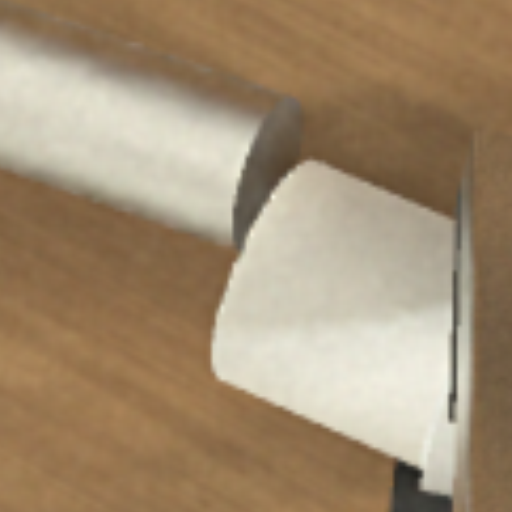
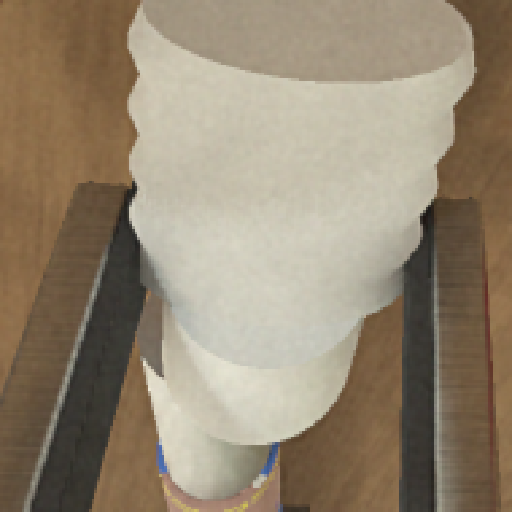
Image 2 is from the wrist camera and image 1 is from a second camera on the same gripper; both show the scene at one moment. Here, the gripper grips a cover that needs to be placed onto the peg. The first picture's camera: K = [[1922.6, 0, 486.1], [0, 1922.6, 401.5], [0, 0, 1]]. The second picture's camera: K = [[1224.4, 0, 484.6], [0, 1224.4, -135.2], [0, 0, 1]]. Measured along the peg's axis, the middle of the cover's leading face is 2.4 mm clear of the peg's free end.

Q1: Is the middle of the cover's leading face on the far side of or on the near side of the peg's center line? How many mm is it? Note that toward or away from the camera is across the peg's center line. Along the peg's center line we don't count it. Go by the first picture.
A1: 0.3 mm to the near side
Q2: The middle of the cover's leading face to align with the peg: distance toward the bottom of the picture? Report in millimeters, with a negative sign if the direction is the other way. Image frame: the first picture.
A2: -7.3
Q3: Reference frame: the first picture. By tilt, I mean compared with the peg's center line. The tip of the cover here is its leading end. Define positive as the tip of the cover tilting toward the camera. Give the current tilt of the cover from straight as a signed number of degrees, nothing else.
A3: 3
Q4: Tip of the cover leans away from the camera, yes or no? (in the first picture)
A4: No
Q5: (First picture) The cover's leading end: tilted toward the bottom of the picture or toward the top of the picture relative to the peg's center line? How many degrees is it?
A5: 4° up
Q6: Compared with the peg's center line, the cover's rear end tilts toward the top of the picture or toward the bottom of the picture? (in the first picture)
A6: down
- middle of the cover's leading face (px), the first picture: (265, 269)
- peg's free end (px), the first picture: (268, 175)
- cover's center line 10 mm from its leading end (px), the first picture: (376, 317)
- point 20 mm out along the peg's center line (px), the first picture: (495, 253)
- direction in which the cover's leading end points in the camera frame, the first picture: [-0.91, -0.40, 0.11]
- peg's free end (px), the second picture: (202, 323)
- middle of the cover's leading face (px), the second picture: (258, 348)
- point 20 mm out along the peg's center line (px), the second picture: (190, 234)
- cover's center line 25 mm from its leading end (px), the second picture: (276, 231)
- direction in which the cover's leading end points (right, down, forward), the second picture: [-0.19, 0.70, 0.69]
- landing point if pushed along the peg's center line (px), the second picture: (258, 358)
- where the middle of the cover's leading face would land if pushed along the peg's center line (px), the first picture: (238, 259)
